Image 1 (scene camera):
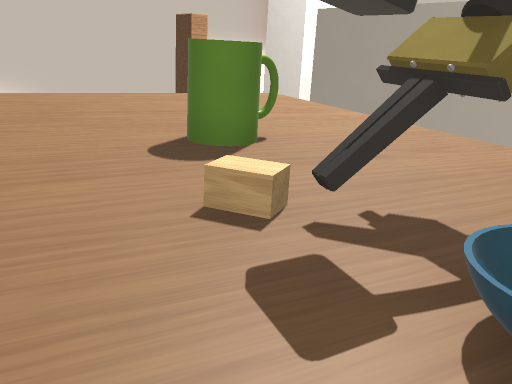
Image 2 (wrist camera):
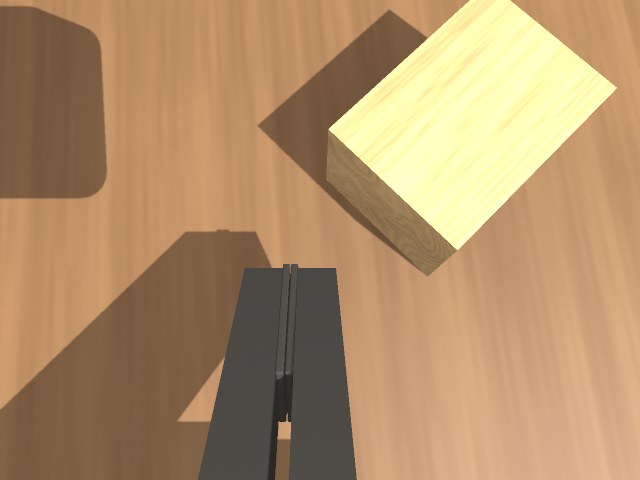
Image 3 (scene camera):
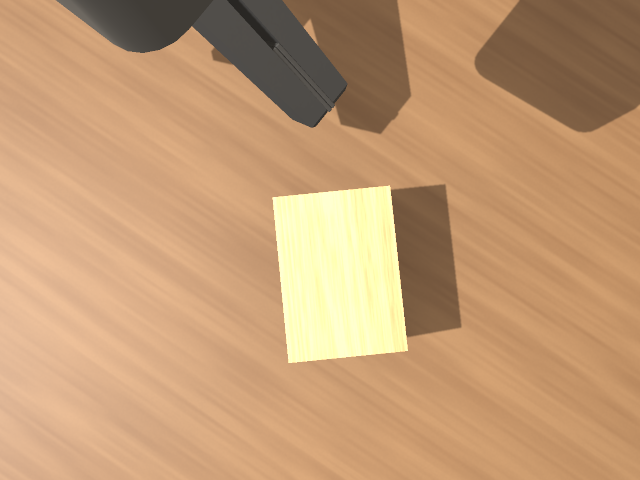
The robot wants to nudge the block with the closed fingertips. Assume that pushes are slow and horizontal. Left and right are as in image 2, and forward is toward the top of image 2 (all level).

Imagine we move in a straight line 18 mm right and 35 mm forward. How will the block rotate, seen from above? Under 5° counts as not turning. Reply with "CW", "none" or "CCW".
CW
